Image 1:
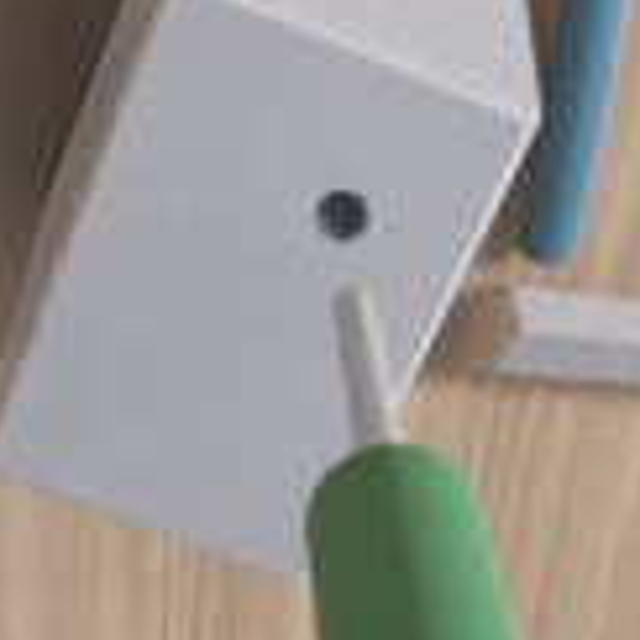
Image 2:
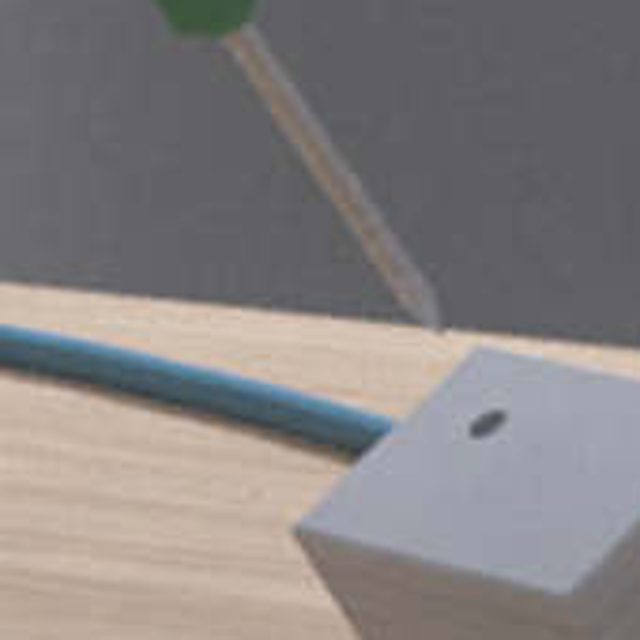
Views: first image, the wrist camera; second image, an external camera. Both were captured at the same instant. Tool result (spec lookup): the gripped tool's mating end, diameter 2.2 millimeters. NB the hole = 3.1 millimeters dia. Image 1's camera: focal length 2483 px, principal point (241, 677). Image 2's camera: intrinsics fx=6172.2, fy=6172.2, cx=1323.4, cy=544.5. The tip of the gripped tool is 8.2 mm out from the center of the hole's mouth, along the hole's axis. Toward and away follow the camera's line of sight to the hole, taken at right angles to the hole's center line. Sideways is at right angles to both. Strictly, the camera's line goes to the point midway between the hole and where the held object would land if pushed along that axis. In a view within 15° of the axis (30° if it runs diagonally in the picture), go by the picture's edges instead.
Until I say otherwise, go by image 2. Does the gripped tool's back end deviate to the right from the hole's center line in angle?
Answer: No
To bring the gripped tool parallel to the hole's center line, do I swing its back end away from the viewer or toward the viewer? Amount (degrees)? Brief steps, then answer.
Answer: If it were straight, the gripped tool would be seen about 61° from end-on
It's seen about 69° from end-on
Its back end leans 69 - 61 = 8° away from the viewer, so its tip points toward the viewer
Final answer: 8° toward
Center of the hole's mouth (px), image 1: (341, 216)
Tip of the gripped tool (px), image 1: (348, 287)
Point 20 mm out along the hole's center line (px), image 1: (337, 386)
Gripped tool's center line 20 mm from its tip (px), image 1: (375, 431)
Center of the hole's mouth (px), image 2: (487, 424)
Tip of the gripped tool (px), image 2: (442, 335)
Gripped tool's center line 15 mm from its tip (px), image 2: (333, 173)
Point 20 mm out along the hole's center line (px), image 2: (360, 215)
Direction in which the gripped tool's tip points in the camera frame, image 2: [0.46, 0.76, 0.46]
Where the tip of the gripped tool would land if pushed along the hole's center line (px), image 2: (494, 419)
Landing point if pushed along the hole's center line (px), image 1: (349, 222)
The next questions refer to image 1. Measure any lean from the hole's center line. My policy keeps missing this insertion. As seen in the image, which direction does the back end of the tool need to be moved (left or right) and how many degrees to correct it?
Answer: Left, 4 degrees
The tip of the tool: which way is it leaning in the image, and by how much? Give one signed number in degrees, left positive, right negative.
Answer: 4°
